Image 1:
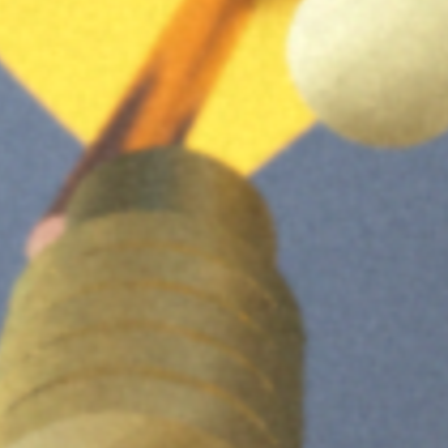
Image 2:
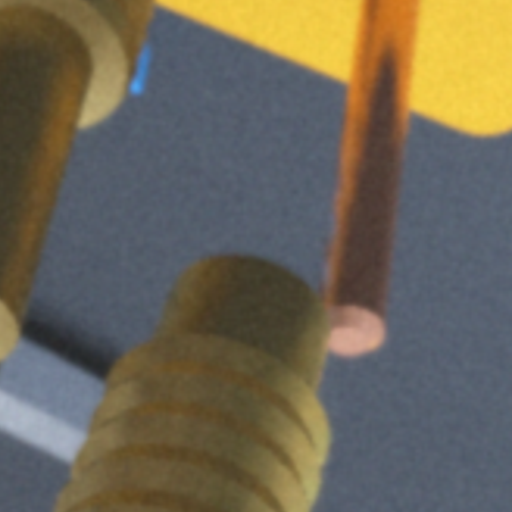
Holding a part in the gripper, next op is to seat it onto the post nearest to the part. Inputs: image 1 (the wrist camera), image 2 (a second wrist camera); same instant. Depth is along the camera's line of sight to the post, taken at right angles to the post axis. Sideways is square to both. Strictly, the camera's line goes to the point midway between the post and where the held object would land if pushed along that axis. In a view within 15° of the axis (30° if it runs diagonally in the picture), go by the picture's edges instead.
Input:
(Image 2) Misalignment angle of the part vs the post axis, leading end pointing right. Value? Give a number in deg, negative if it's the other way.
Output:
+5

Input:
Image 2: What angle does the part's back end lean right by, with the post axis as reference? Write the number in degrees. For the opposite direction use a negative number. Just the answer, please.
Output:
-5

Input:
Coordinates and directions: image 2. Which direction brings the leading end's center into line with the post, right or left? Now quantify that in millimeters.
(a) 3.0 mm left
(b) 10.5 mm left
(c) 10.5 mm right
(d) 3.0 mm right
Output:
c

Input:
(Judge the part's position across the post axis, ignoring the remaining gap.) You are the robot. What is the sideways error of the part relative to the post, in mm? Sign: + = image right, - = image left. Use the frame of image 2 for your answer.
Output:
-10.5 mm

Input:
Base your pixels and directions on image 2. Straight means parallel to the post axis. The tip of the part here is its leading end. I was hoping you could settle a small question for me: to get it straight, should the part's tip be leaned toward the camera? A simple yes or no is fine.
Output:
Yes

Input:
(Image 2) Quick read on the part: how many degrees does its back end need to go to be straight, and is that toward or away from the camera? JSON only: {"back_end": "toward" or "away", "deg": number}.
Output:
{"back_end": "away", "deg": 9}

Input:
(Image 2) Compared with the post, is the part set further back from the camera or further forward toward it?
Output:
Further forward

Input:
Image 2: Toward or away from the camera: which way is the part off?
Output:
Toward the camera
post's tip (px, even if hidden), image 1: [67, 266]
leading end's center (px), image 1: [171, 239]
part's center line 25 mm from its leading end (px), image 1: [146, 418]
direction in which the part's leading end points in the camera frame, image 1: [-0.05, -0.59, 0.81]
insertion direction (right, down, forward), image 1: [0.12, -0.57, 0.81]
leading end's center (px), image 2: [249, 320]
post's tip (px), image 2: [347, 341]
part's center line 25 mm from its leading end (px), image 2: [191, 498]
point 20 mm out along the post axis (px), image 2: [327, 494]
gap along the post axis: 4.2 mm
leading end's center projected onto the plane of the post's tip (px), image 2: [254, 289]
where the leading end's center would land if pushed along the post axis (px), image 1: [184, 214]
